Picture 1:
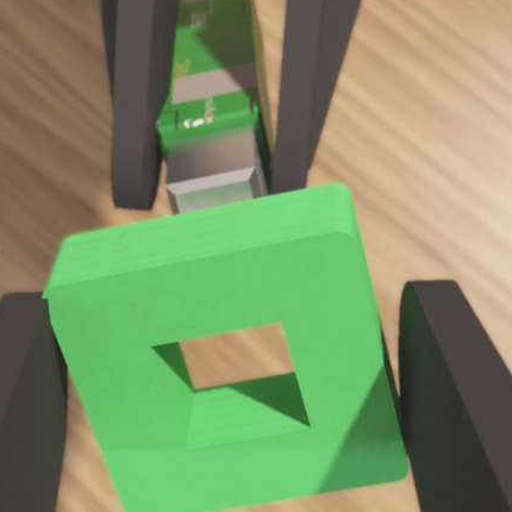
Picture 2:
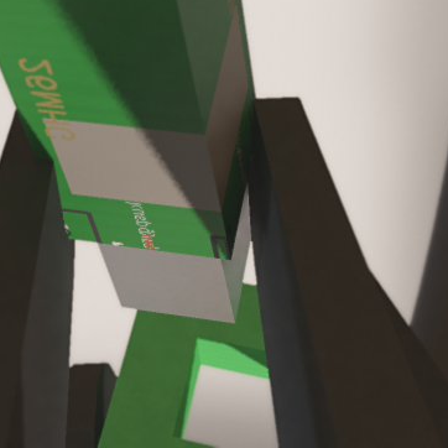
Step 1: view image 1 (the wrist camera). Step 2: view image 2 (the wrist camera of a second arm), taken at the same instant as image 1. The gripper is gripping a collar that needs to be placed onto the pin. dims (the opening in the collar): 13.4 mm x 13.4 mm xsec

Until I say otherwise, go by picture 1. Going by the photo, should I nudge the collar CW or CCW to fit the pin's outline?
Nudge it 2° CW.
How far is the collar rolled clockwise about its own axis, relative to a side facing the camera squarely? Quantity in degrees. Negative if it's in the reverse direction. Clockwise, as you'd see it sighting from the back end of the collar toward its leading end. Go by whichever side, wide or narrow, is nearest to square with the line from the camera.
-19
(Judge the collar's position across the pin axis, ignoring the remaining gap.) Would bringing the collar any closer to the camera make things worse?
Yes
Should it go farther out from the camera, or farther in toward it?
Farther out from the camera, 2.0 mm.
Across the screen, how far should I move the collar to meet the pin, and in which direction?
1.9 mm to the left
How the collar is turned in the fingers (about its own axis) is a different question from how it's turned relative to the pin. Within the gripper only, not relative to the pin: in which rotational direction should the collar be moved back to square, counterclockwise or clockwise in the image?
Clockwise
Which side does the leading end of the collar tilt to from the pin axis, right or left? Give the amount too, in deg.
right, 4°
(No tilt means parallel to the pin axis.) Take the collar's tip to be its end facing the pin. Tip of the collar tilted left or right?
Right
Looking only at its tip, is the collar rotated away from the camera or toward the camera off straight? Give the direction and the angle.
Toward the camera, 3°
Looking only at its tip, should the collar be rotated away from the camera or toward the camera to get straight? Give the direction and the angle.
Away from the camera, 3°
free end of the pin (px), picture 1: (219, 220)
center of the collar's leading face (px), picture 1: (237, 330)
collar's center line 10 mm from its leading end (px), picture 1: (232, 387)
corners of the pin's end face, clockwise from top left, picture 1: (174, 194), (248, 179), (264, 245), (192, 259)
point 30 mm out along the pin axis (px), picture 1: (220, 342)
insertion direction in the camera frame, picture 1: [-0.04, -0.41, 0.91]
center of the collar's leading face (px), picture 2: (235, 396)
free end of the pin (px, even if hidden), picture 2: (190, 267)
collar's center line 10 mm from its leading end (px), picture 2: (237, 422)
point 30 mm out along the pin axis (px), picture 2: (220, 379)
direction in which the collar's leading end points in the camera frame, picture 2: [-0.07, -0.61, -0.79]
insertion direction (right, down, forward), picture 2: [-0.14, -0.65, -0.75]
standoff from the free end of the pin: 30.8 mm
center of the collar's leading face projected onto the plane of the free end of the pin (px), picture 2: (208, 283)
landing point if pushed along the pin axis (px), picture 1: (233, 207)
